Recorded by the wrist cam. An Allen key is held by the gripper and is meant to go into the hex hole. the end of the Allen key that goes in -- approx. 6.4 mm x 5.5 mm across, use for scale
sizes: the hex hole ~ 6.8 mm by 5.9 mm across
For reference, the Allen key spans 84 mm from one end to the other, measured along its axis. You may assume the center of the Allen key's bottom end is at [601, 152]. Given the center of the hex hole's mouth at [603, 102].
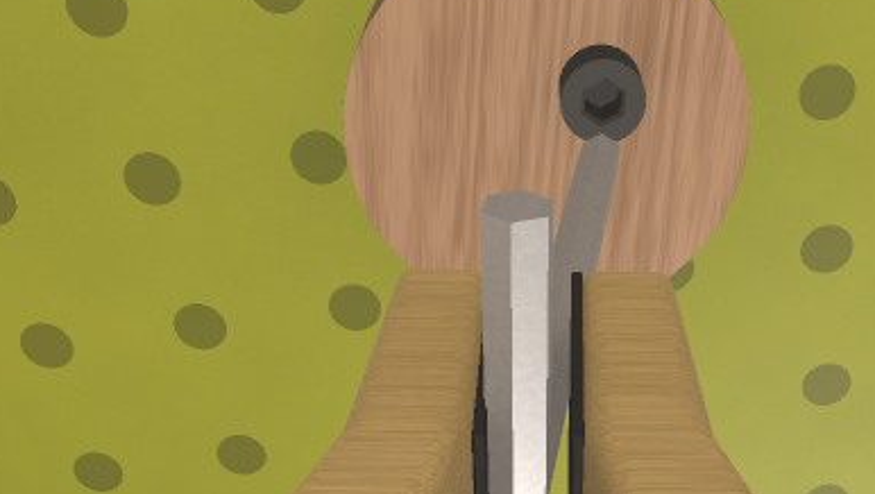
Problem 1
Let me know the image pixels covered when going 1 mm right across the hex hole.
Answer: 6.1

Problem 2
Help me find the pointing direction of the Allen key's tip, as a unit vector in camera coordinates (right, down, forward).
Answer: [0.12, -0.57, 0.81]

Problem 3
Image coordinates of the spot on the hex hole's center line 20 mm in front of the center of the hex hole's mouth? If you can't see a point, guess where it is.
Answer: [612, 145]

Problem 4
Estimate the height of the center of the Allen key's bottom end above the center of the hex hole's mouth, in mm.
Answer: 22.1 mm

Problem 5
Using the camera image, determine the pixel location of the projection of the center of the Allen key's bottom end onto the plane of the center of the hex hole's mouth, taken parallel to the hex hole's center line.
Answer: [592, 104]

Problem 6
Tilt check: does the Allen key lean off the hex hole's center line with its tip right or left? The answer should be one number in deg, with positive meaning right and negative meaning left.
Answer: 9.3
